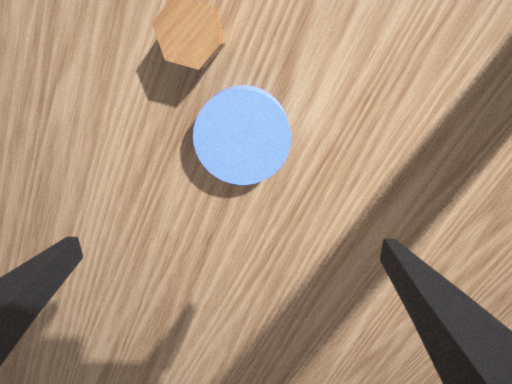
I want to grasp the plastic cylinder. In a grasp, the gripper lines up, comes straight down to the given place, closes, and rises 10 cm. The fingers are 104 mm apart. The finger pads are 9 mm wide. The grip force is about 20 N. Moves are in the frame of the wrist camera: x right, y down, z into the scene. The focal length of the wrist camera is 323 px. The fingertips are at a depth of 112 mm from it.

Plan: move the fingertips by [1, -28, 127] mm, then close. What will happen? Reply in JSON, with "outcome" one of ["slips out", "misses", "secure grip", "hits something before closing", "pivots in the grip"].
{"outcome": "slips out"}

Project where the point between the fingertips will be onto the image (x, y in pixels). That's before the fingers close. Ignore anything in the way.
[245, 180]
